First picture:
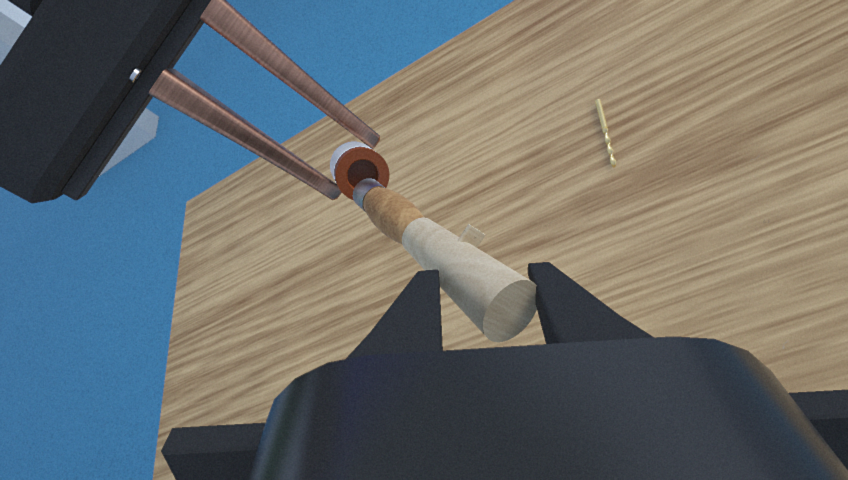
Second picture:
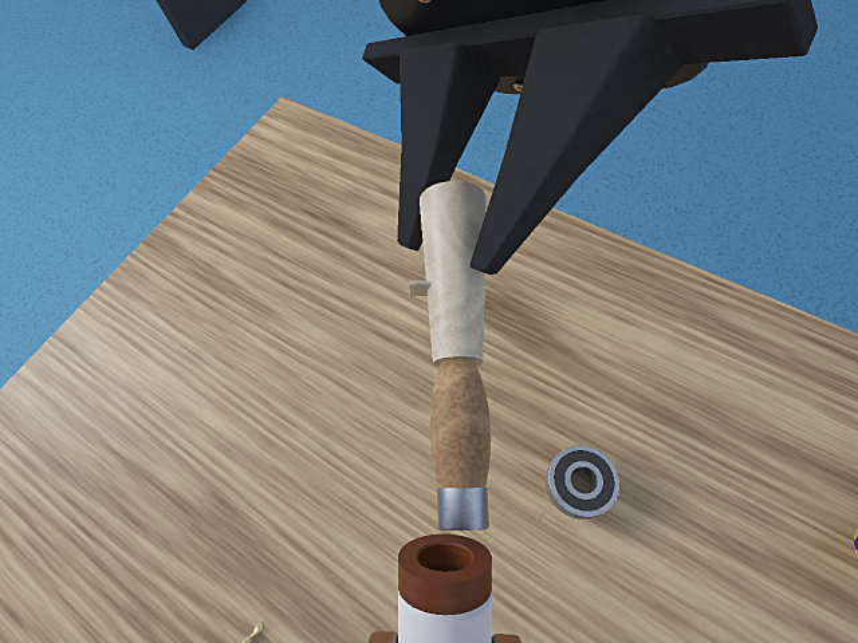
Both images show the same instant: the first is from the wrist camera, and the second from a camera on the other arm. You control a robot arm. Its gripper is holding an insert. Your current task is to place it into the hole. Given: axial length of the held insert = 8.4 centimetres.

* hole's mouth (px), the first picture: (363, 175)
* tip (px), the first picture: (366, 192)
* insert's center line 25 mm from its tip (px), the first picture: (399, 219)
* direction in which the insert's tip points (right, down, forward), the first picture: [-0.52, -0.43, 0.74]
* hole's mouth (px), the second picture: (444, 555)
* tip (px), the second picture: (463, 528)
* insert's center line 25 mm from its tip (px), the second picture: (459, 415)
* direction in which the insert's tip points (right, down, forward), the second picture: [0.01, 0.95, -0.32]
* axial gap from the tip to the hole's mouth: 4 mm
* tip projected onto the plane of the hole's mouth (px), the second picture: (463, 547)
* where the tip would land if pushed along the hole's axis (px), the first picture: (364, 190)
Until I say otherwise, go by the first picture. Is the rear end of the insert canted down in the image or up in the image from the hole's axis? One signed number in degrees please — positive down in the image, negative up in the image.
+12
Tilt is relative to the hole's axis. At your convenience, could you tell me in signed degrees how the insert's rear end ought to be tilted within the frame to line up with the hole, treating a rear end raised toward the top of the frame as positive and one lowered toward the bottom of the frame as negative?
+12°
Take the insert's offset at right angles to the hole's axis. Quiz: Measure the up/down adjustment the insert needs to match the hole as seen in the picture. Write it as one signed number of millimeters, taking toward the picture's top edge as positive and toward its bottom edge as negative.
+6 mm
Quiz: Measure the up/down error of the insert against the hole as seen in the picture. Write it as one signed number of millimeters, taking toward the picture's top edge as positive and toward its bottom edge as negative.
-6 mm
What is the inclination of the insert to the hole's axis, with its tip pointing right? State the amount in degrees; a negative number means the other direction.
-18
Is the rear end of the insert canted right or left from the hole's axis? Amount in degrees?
18° right
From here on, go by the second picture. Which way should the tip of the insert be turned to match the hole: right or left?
Left
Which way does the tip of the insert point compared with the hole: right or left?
Right
